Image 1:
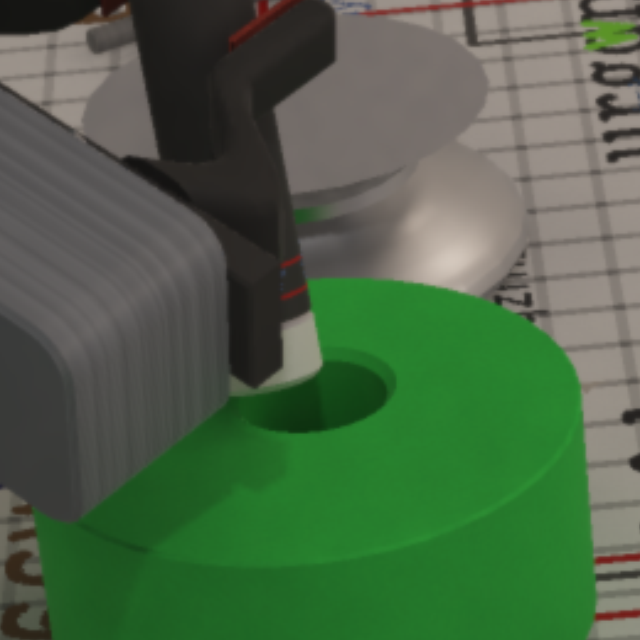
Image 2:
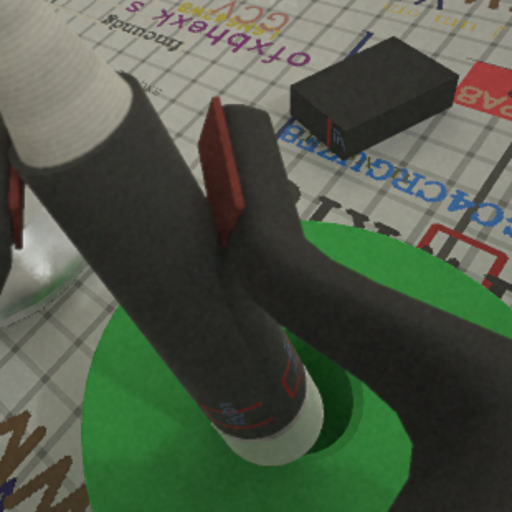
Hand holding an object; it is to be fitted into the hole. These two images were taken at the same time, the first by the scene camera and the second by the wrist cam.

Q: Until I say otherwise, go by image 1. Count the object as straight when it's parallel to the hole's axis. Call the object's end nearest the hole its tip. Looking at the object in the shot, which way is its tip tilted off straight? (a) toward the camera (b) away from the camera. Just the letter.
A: a

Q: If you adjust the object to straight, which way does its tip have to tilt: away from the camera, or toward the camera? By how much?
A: Away from the camera, 18 degrees

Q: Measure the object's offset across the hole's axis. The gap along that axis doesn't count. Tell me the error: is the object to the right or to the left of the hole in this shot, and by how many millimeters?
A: To the left, 6 millimeters

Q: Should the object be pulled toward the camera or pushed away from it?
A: pushed

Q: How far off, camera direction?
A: 1 mm too close to the camera.

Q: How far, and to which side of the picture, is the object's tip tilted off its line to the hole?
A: 4° to the right
